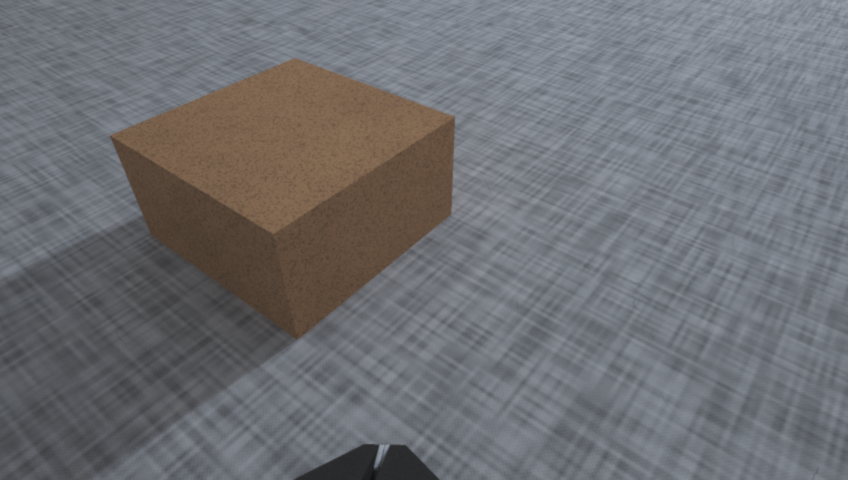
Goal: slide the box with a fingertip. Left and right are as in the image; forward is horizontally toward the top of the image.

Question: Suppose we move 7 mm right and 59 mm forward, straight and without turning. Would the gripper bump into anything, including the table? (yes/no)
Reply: no

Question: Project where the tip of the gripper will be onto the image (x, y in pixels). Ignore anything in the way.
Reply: (413, 294)

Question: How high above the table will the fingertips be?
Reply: 15 mm

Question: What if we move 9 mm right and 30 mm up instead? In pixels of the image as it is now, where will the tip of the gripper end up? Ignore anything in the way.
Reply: (419, 389)
